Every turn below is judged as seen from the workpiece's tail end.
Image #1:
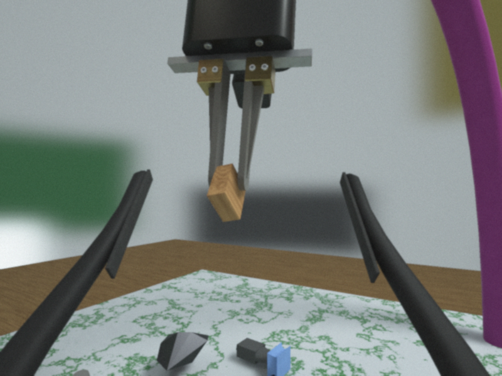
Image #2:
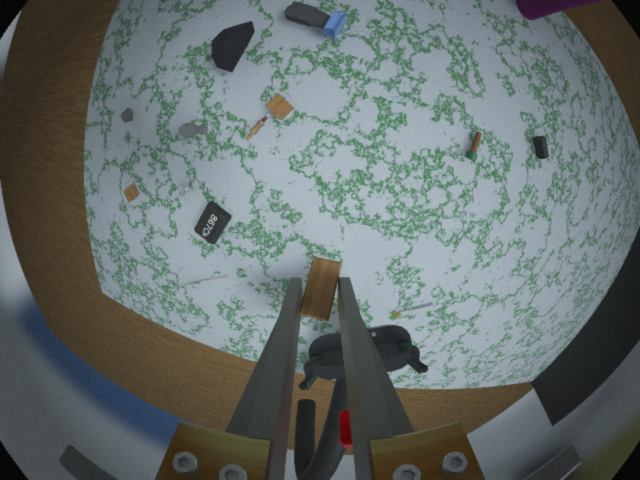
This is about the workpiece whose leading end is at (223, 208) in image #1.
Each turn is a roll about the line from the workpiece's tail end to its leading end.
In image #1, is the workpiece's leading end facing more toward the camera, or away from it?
toward
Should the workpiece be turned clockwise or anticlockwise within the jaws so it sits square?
anticlockwise
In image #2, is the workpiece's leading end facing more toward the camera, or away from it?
away
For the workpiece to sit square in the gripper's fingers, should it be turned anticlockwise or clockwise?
anticlockwise
